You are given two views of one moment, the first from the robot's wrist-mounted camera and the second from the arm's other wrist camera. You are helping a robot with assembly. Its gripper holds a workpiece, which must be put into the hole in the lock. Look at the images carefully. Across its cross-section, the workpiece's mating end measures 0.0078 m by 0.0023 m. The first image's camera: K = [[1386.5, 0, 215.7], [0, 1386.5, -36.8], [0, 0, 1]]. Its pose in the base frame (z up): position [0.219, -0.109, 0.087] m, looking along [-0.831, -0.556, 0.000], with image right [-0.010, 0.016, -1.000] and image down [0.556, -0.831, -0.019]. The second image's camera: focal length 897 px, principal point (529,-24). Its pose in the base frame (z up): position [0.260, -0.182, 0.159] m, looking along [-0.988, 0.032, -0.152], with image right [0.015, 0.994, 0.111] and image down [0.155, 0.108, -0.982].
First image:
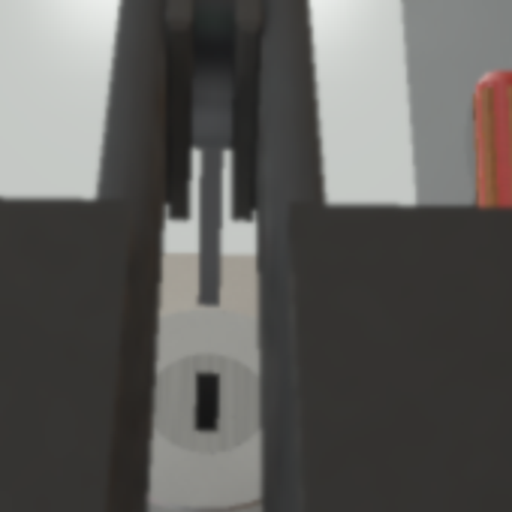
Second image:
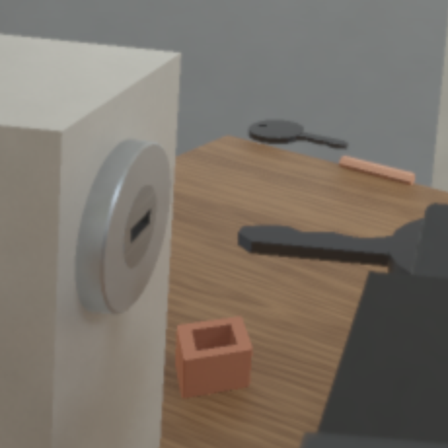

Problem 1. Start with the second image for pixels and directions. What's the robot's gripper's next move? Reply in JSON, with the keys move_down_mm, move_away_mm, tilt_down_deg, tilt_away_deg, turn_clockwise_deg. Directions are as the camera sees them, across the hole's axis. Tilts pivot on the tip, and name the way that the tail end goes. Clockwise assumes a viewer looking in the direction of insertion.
{"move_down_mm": 0.0, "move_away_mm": 0.0, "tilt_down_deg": 0, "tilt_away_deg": 0, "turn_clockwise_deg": 0}

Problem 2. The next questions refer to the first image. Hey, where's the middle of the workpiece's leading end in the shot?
(209,298)

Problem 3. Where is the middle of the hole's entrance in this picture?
(207,401)

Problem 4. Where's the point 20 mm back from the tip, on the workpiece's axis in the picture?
(211,156)

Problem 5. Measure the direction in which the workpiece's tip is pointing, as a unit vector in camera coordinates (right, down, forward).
[-0.02, 0.83, 0.55]

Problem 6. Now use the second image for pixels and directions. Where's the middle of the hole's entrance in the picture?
(140,225)

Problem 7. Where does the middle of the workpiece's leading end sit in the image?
(239,235)

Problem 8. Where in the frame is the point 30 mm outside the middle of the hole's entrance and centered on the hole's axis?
(317,242)

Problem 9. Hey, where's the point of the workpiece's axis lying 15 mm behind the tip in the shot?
(328,243)

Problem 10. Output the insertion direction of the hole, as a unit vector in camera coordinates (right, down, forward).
[-0.99, -0.11, -0.04]

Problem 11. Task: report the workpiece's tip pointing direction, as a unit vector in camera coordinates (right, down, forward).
[-0.99, -0.11, -0.04]

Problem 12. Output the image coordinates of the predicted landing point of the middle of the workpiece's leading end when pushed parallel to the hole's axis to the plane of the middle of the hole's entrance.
(140,225)

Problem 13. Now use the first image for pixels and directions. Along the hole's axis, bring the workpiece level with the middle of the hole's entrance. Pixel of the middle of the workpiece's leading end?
(207,401)
